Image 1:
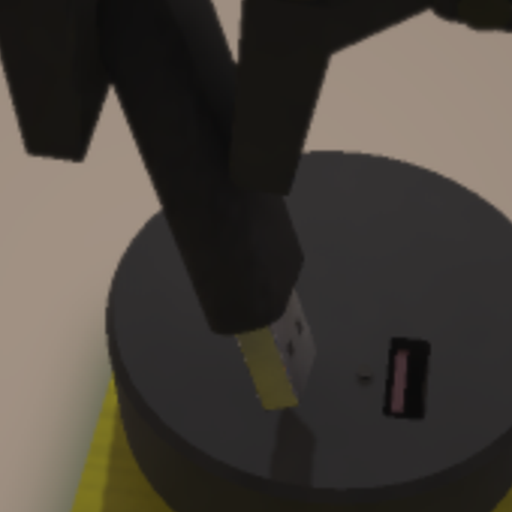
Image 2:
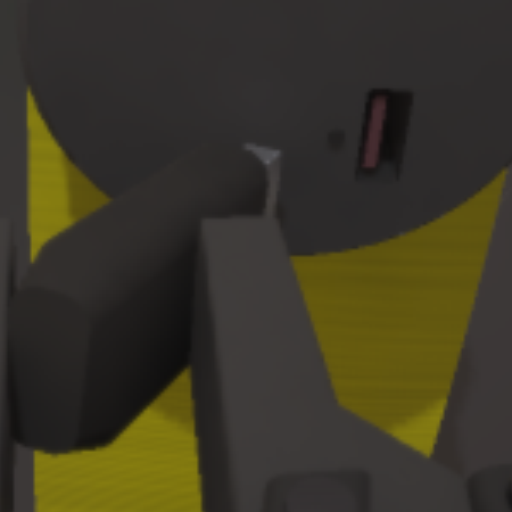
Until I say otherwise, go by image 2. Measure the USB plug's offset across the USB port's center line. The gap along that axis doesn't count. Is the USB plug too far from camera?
Yes
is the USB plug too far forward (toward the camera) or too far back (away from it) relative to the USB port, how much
too far back, 2.8 mm
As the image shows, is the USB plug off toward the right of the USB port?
No
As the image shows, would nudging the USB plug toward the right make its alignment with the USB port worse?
No
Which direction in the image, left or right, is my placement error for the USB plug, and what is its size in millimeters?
Left, 14.9 mm
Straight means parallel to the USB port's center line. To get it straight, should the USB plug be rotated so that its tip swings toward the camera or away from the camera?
Toward the camera
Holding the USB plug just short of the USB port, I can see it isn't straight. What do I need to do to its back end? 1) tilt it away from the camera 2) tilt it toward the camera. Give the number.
1
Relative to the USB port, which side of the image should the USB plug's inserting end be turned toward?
Left
